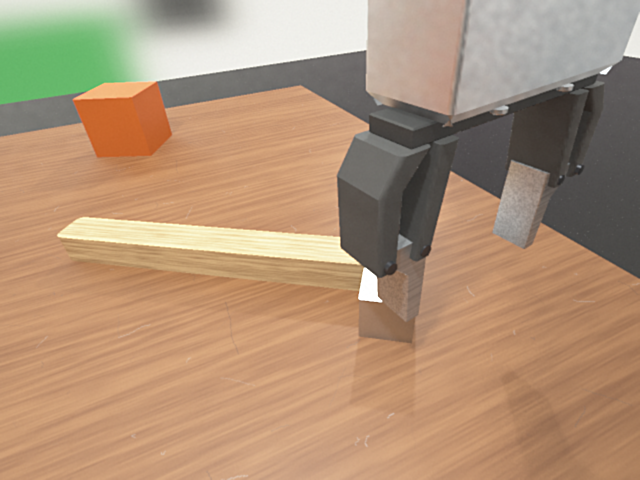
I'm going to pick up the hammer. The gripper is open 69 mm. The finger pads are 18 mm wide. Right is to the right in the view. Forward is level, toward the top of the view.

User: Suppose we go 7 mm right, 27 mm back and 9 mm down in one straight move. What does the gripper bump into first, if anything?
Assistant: Nothing
